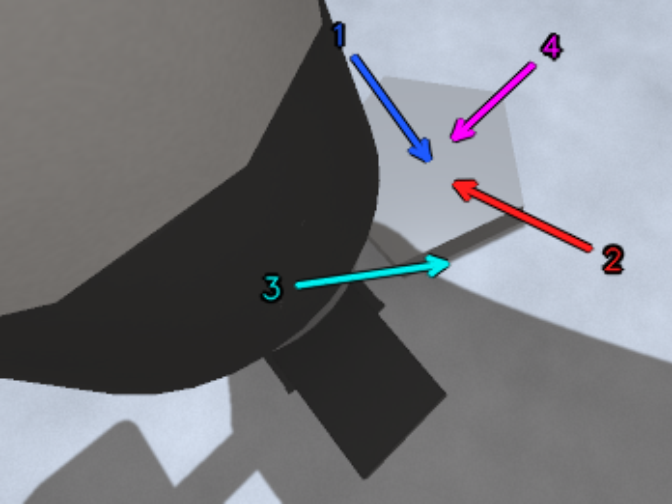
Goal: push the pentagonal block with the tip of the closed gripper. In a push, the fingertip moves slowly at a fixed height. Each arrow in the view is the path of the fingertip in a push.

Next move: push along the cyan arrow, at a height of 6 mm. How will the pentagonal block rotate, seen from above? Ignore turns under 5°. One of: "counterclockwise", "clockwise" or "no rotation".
counterclockwise
